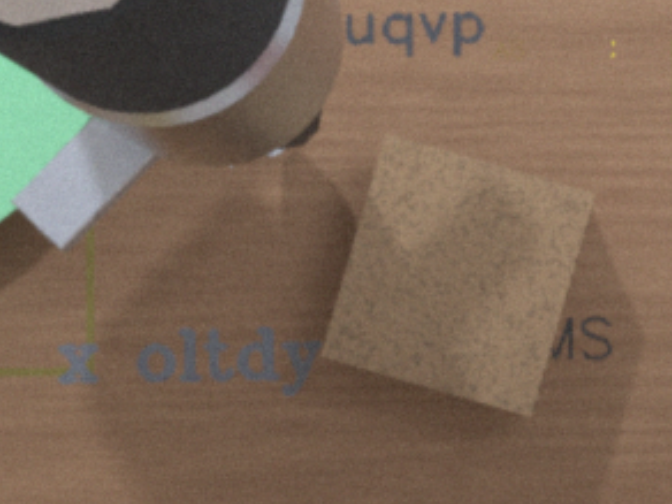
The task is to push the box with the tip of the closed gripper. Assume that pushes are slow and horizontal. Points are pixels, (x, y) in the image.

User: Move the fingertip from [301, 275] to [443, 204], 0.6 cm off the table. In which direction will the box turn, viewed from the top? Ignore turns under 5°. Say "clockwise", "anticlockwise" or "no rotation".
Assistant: clockwise
